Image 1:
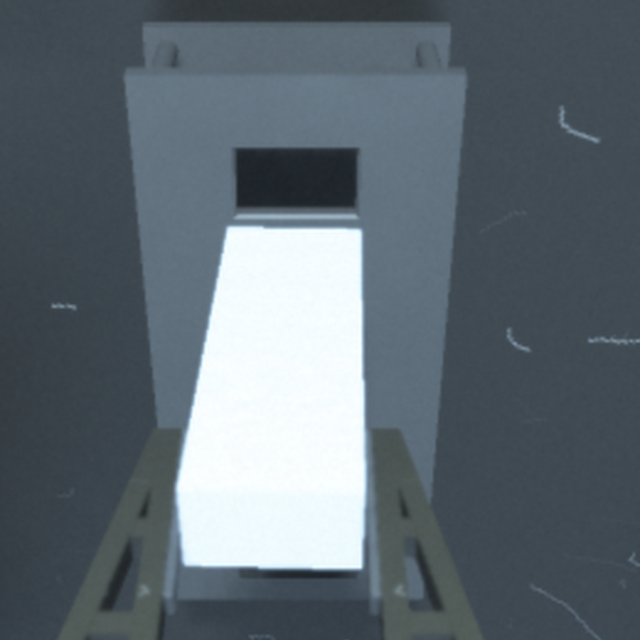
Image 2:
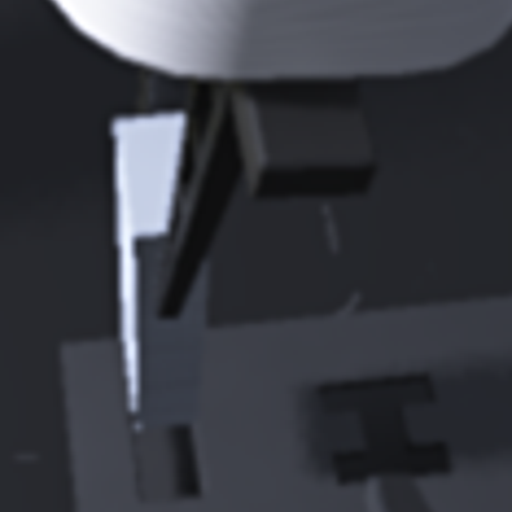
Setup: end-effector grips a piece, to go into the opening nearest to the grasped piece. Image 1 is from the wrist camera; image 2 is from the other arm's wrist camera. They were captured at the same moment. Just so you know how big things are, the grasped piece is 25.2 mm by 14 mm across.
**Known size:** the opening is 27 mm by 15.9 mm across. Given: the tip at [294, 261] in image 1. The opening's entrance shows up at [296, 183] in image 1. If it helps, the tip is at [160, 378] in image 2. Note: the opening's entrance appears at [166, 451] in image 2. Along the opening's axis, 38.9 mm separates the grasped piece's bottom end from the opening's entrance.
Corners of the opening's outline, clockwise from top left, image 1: [234, 150], [357, 150], [355, 216], [237, 216]
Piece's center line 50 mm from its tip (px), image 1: [281, 413]
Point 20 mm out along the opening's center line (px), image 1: [295, 224]
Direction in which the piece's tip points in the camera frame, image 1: [0.03, -0.58, 0.81]
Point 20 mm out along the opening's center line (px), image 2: [167, 415]
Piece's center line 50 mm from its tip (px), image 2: [162, 258]
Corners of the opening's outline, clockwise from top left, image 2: [130, 409], [189, 403], [203, 494], [142, 501]
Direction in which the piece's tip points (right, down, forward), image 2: [0.04, 0.42, 0.90]
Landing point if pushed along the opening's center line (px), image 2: [160, 452]
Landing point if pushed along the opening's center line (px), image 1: [295, 176]
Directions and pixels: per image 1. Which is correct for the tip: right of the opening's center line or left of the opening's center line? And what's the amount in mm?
Left, 0.1 mm
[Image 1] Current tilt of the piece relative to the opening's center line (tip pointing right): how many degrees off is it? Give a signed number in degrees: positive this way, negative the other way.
2
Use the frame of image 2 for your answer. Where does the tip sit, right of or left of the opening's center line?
Left
